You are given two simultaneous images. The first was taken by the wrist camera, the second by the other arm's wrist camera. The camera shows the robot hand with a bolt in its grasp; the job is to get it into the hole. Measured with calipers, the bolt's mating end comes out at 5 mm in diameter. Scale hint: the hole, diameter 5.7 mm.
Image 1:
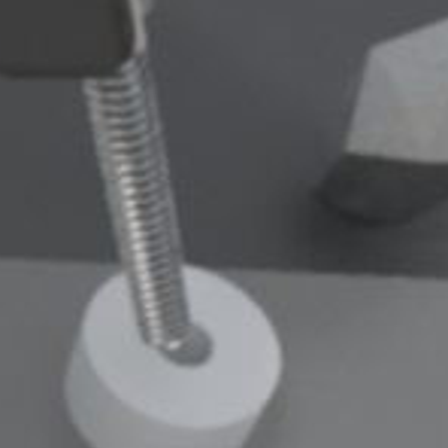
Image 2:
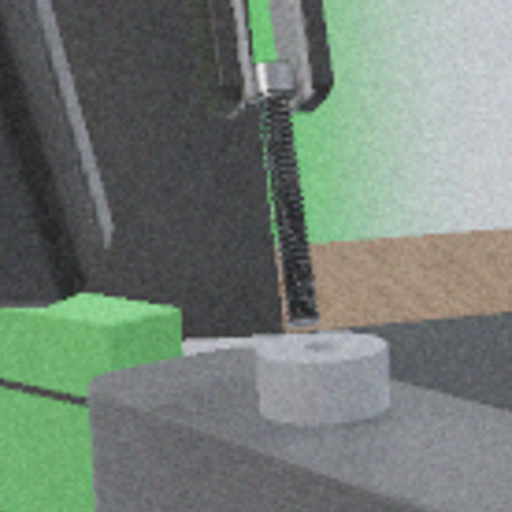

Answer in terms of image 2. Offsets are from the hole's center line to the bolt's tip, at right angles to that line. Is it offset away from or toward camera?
Away

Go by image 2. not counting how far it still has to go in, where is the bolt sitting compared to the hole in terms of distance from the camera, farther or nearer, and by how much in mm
farther, 2 mm

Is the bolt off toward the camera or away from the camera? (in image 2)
away from the camera

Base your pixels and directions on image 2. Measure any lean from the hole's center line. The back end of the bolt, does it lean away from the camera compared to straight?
Yes

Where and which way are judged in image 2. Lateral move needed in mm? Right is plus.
2 mm

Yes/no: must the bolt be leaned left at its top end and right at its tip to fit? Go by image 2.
no

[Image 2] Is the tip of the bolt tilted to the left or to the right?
The tip is tilted to the right.
